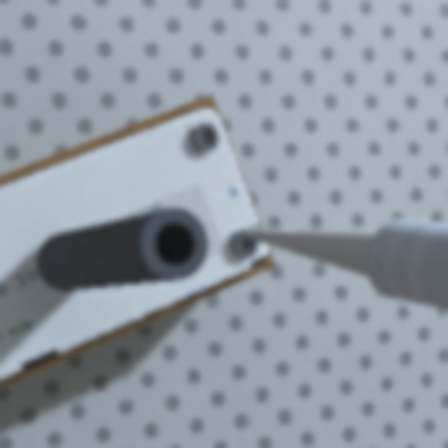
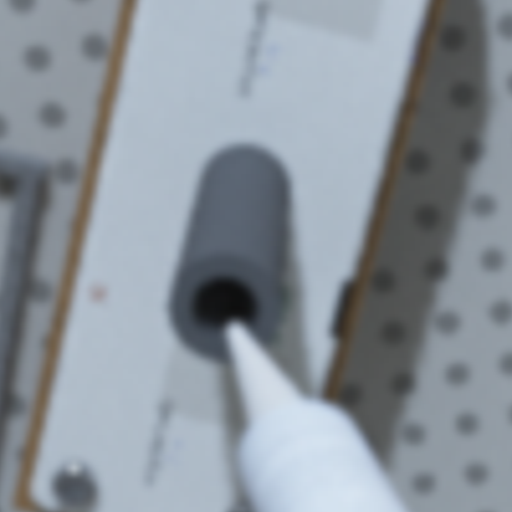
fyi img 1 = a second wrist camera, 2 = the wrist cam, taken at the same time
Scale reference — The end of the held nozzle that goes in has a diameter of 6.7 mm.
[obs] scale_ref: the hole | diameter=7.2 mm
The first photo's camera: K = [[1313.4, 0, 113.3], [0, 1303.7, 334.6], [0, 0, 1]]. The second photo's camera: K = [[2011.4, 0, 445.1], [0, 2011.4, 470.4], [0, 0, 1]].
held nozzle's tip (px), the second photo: (234, 330)
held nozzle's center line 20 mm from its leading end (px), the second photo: (270, 402)
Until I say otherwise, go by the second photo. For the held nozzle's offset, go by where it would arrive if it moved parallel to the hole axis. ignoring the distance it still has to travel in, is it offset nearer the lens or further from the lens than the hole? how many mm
nearer the lens, 3.5 mm
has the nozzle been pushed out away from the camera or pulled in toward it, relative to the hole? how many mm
pulled in toward the camera, 3.5 mm
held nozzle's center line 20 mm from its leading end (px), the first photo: (330, 247)
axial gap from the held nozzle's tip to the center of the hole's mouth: 17.5 mm
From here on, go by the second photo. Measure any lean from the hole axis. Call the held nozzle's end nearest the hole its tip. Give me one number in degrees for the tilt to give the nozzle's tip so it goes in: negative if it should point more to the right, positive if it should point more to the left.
-12°
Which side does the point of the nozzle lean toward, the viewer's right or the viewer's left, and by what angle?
The viewer's left, 12°
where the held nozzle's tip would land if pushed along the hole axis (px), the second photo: (242, 278)
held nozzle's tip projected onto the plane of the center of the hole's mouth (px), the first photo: (196, 241)
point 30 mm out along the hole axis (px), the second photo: (208, 408)
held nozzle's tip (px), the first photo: (247, 233)
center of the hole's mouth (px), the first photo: (175, 244)
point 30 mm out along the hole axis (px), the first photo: (265, 229)
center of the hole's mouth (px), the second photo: (224, 309)
